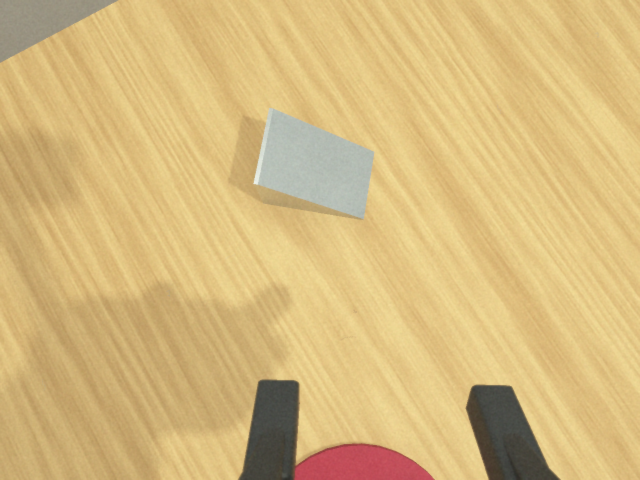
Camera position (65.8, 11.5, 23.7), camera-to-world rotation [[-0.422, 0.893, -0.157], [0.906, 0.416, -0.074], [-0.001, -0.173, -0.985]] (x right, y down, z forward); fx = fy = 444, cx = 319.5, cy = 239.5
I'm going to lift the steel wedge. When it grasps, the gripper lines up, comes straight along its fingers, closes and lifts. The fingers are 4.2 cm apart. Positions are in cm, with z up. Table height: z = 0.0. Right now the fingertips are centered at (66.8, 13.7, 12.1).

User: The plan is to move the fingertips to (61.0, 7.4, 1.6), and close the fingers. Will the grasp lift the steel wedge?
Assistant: No

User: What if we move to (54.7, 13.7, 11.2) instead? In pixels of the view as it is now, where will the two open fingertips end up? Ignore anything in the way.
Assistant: (467, 21) and (601, 23)

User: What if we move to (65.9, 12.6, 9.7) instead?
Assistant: (285, 334) and (421, 337)
